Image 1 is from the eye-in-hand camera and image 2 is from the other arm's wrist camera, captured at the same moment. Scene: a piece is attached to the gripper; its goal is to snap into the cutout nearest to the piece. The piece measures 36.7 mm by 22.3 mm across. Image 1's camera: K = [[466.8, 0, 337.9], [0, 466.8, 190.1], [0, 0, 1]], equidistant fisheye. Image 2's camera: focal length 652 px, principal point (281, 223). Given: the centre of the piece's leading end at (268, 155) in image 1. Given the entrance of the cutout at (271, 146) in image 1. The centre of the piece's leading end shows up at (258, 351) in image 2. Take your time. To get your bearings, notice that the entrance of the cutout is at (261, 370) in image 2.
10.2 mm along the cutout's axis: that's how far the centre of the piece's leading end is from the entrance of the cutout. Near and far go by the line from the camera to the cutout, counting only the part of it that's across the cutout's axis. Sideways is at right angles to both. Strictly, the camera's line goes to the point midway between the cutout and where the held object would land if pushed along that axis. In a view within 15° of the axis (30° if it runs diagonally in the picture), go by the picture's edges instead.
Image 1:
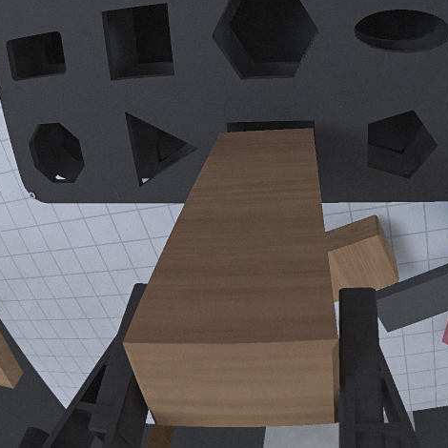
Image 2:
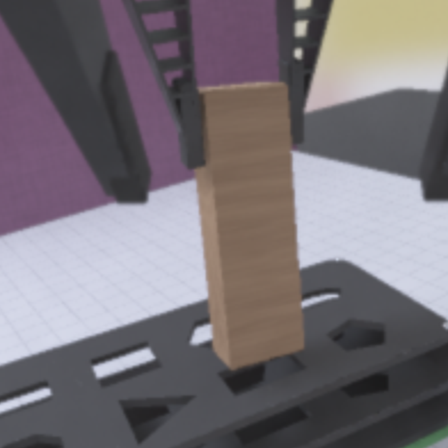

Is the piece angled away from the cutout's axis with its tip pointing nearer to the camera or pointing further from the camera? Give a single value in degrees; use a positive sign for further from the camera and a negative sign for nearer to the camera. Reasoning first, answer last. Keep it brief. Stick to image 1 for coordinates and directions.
If it were straight, the piece would be seen about 25° from end-on
It's seen about 20° from end-on
Its back end leans 25 - 20 = 5° nearer to the camera, so its tip points further from the camera
Answer: 5
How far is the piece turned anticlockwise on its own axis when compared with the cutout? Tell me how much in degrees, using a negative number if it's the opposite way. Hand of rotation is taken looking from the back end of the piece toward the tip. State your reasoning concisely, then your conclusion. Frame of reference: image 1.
Across its tip, its midline runs from (226, 158) to (310, 153)
Matched to the cutout, that would run from (226, 158) to (310, 153)
So it's rolled about 0°
Answer: 0
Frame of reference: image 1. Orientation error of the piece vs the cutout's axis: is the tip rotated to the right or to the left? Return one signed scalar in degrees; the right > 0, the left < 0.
-3
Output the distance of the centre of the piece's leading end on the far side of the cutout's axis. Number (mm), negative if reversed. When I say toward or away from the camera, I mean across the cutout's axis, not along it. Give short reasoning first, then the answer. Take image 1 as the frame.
Image 1: tip at (268, 155), cutout at (271, 146)
Image 2: tip at (258, 351), cutout at (261, 370)
Let g be the gap along the axis, d the offset away from image 1's camera, and s the offset to the right in image 1
s ≈ -0.1 mm
In image 1 it looks 3.9 mm out along the axis: 0.4 g + 0.91 d = 3.9
In image 2 it looks 8.7 mm out along the axis: 0.84 g - 0.54 d - 0.02 s = 8.7
Solving: g = 10.2 mm, d = -0.2 mm
Answer: -0.2
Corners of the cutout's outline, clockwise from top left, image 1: (226, 122), (314, 120), (316, 170), (231, 171)
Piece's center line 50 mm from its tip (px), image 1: (259, 211)
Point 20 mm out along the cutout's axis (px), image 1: (264, 166)
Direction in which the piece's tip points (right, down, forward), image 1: [-0.08, -0.41, 0.91]
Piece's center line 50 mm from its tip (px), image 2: (250, 249)
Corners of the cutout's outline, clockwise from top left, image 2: (216, 372), (285, 347), (307, 368), (235, 396)
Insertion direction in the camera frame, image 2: [0.12, 0.93, 0.35]
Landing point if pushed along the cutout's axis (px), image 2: (261, 370)
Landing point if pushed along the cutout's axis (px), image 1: (271, 146)
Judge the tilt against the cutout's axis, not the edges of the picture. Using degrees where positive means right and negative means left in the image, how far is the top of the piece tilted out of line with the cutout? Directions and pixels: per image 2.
3°
